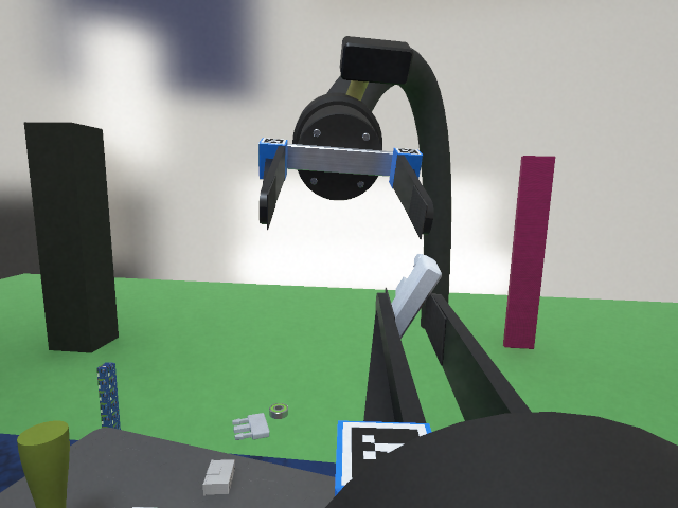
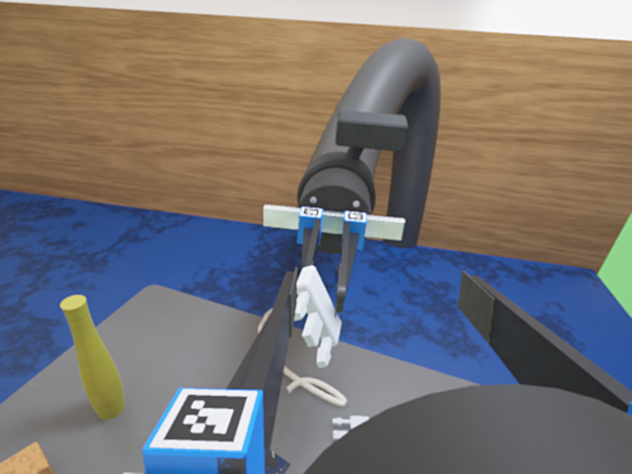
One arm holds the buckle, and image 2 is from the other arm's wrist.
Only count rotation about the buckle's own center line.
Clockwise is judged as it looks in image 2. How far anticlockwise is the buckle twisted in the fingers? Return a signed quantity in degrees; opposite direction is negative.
28
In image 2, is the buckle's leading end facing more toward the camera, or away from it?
toward
